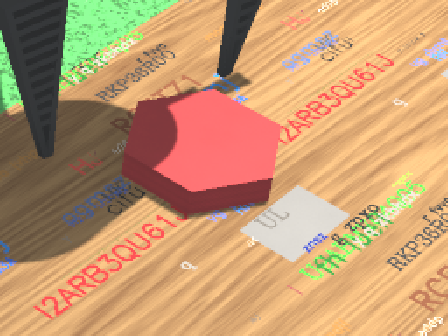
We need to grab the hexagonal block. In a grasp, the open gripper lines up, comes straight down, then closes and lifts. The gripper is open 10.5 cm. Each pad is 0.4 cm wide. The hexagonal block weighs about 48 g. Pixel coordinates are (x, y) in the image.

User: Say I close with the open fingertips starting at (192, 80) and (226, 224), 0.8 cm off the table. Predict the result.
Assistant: It's held firmly, and lifts cleanly.
